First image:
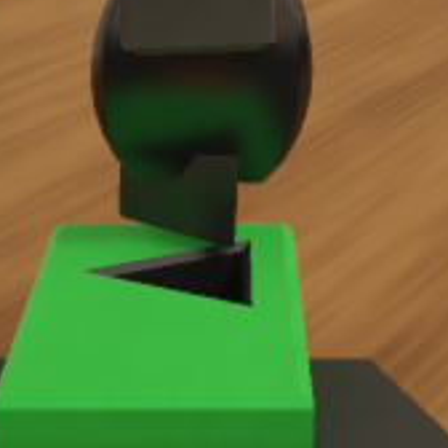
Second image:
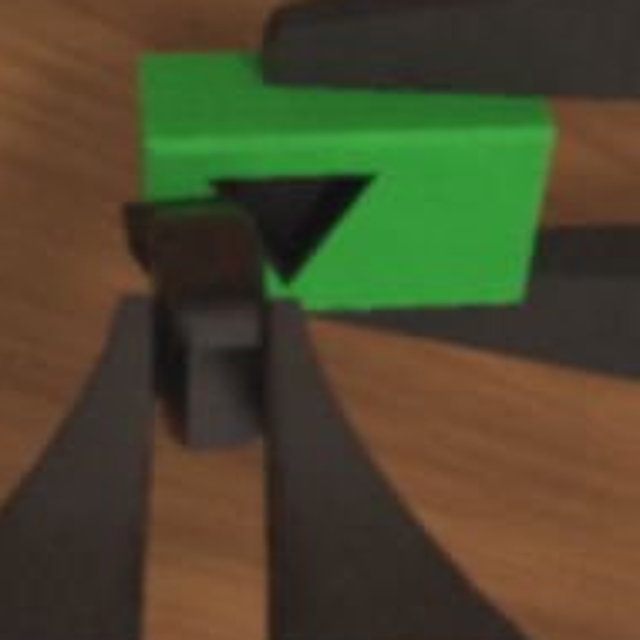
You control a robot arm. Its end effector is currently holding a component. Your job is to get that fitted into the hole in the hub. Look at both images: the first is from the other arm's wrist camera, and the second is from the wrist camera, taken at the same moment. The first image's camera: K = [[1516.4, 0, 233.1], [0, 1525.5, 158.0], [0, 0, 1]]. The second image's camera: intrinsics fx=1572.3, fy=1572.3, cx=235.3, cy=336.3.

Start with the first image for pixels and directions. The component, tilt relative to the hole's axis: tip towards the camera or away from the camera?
away

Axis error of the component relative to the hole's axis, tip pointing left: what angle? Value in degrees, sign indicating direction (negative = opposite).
+2.5

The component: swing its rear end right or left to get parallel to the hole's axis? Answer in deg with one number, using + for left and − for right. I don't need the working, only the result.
+2.5

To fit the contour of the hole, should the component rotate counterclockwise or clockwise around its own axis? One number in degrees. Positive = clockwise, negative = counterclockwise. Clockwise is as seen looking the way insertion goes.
0.0

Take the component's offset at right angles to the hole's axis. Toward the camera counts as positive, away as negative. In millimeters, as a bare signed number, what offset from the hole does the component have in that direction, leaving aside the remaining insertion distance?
-11

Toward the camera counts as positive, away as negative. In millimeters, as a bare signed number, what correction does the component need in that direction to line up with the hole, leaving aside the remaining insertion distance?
11
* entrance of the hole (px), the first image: (194, 271)
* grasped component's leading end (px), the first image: (196, 221)
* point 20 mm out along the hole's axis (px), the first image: (192, 52)
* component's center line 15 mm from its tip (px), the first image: (202, 72)
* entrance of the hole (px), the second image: (290, 215)
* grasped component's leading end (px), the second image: (184, 226)
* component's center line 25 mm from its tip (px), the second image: (221, 389)
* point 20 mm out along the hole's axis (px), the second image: (311, 348)
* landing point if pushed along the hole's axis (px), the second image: (183, 219)
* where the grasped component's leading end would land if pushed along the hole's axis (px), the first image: (196, 232)
